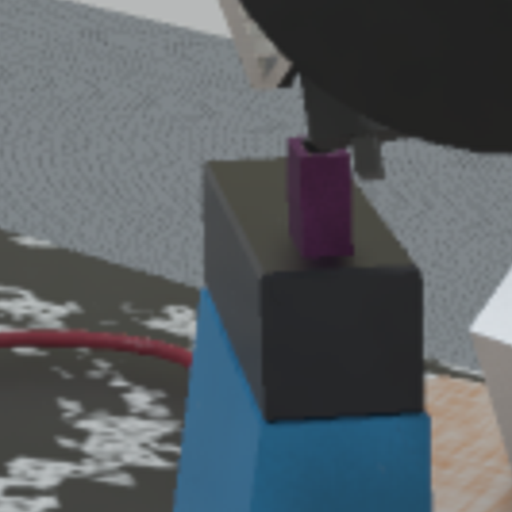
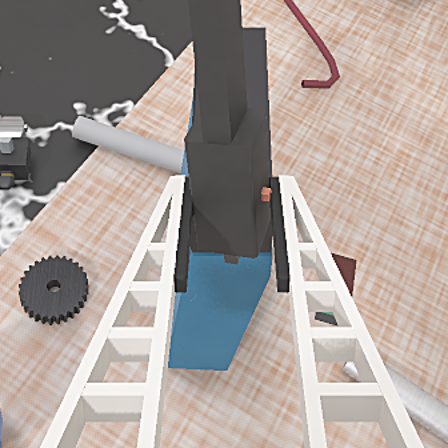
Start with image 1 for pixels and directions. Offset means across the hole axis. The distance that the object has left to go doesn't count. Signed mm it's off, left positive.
-7.4 mm

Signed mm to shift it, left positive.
7.4 mm

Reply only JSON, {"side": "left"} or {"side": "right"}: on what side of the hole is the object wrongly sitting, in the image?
{"side": "right"}

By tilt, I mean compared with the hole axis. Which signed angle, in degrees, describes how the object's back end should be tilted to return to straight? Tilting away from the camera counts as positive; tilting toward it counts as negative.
-19°

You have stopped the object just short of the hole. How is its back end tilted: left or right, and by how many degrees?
Left, 7°

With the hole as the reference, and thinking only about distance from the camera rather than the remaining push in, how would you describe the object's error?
Closer to the camera than the target

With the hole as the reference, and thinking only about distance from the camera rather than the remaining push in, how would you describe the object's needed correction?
Further from the camera
